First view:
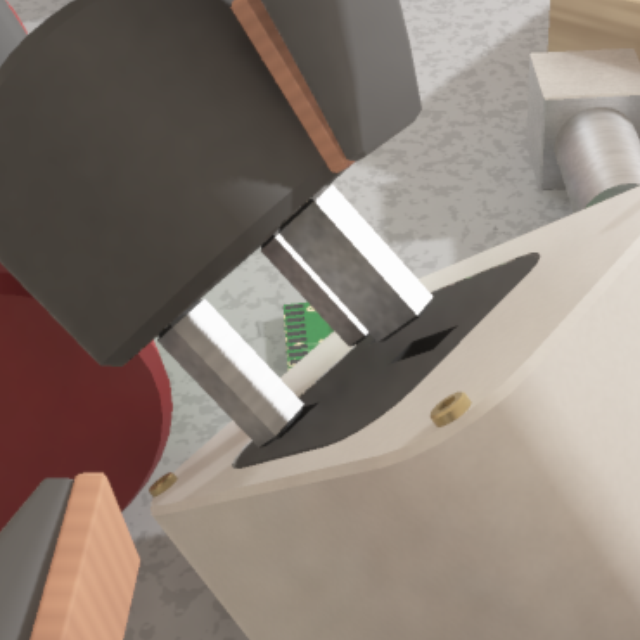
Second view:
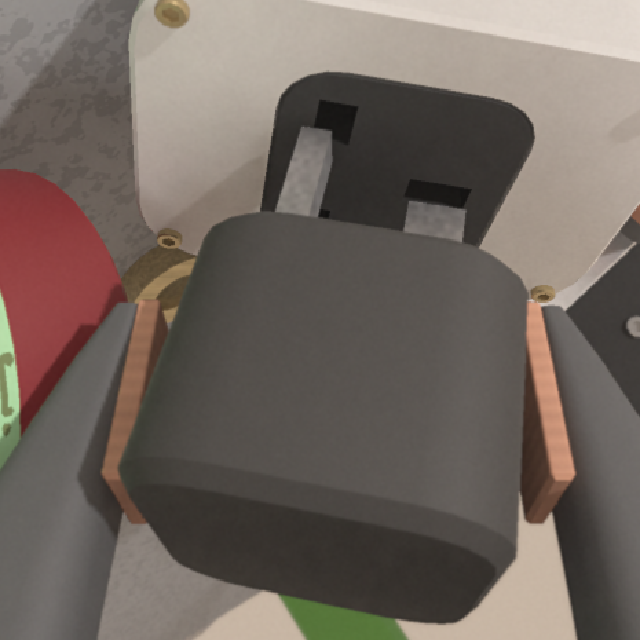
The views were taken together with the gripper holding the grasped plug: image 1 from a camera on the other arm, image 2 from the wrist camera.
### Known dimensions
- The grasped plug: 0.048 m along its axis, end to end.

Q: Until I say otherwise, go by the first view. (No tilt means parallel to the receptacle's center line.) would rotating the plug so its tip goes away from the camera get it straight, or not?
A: yes
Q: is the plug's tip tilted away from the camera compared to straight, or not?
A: no
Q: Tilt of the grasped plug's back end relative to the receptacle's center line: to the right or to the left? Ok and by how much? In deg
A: left, 7°
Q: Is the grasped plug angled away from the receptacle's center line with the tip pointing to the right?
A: yes
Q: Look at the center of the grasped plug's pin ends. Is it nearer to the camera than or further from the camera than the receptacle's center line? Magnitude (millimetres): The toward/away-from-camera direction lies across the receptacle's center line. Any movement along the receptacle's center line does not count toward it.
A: nearer, 0.5 mm
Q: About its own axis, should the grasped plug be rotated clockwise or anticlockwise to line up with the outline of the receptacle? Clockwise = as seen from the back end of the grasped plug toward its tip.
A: clockwise
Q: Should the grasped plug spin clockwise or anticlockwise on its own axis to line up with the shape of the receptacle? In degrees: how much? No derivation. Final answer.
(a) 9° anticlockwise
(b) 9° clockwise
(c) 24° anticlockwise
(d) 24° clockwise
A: b
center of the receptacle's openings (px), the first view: (386, 357)
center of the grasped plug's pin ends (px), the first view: (371, 347)
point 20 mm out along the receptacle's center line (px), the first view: (294, 225)
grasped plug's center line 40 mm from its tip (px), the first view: (145, 101)
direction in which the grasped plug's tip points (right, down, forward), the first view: [0.66, 0.74, 0.15]
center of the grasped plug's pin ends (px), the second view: (384, 203)
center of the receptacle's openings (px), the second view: (386, 187)
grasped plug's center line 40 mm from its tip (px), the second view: (327, 487)
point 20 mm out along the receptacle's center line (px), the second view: (383, 306)
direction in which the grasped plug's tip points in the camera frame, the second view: [0.18, -0.76, 0.62]
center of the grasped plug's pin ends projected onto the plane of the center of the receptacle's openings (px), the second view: (384, 191)
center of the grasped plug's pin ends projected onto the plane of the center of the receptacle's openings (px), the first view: (381, 362)
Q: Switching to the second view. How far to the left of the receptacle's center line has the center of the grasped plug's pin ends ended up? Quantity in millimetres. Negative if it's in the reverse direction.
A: 0.2
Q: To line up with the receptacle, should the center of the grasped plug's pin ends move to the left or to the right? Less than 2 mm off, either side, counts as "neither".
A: neither
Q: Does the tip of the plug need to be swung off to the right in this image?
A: No.
